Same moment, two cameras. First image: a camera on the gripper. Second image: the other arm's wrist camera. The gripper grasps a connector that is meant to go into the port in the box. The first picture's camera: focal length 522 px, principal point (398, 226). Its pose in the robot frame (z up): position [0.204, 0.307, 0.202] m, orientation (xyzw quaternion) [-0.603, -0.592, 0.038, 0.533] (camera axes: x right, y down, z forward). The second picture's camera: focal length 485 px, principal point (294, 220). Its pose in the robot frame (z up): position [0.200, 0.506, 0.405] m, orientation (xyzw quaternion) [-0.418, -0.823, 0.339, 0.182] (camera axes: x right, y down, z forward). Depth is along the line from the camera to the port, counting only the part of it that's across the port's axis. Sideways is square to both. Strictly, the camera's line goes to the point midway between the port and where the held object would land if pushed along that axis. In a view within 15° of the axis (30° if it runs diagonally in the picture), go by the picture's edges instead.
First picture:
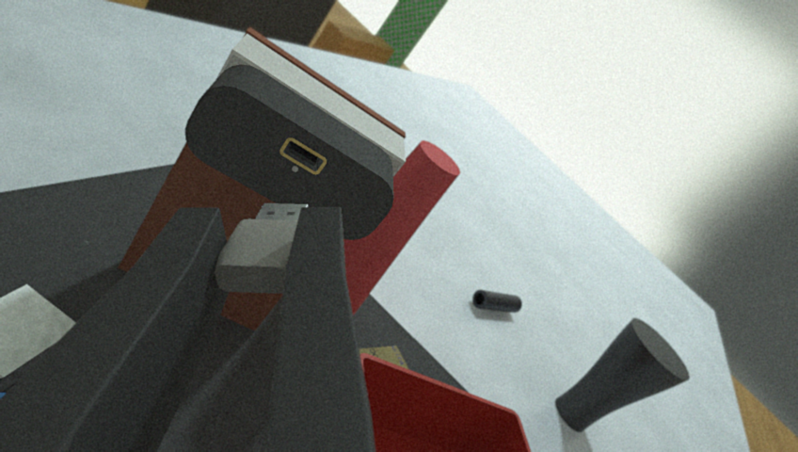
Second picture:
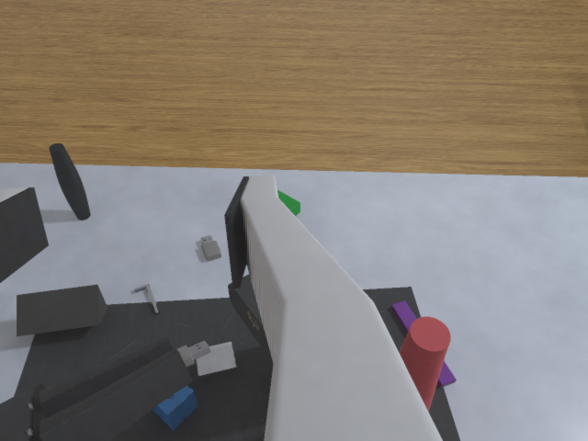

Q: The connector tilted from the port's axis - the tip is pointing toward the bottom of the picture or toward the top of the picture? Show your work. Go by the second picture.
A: Tip at (207, 346)
10 mm back along its center line: (193, 352)
If it were straight, that would be at (193, 354)
The difference has a component of 1.3 px toward the top of the picture
At about 1.58 px/mm, that's 1.3 / 1.58 = 0.8 mm
Its tail end leans asin(0.8 / 10) = 5° that way, so its tip points toward the bottom of the picture
So: down
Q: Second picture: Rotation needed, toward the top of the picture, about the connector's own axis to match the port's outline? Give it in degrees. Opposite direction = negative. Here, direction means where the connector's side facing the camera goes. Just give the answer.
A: -36
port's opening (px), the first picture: (303, 156)
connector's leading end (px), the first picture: (286, 210)
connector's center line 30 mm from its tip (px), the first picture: (254, 273)
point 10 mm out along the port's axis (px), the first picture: (299, 170)
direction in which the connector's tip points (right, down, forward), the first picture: [0.05, -0.49, 0.87]
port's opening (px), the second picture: (253, 321)
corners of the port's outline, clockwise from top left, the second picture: (248, 312), (258, 325), (258, 329), (248, 316)
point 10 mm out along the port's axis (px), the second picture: (240, 328)
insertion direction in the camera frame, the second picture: [0.82, -0.39, 0.41]
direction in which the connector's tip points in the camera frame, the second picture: [0.87, -0.33, 0.36]
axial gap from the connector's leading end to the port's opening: 34.4 mm
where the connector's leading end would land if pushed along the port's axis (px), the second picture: (253, 321)
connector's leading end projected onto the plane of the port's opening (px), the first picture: (303, 156)
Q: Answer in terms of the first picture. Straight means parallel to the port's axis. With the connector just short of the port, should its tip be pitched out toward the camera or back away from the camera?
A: Out toward the camera
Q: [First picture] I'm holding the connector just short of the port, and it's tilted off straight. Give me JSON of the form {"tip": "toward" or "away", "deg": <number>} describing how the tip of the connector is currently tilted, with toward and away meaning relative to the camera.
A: {"tip": "away", "deg": 2}
